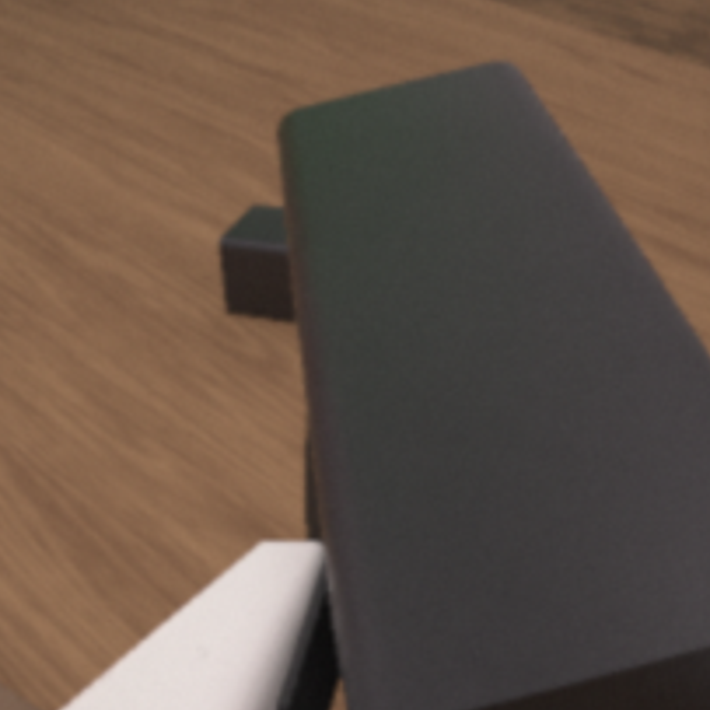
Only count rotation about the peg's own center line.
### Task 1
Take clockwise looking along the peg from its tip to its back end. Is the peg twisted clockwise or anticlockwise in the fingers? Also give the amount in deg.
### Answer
9° clockwise

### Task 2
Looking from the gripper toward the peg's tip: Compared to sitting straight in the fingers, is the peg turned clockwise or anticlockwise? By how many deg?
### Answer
9° anticlockwise

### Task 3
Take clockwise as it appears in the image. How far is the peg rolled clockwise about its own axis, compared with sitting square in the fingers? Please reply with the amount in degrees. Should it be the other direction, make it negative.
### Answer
-9
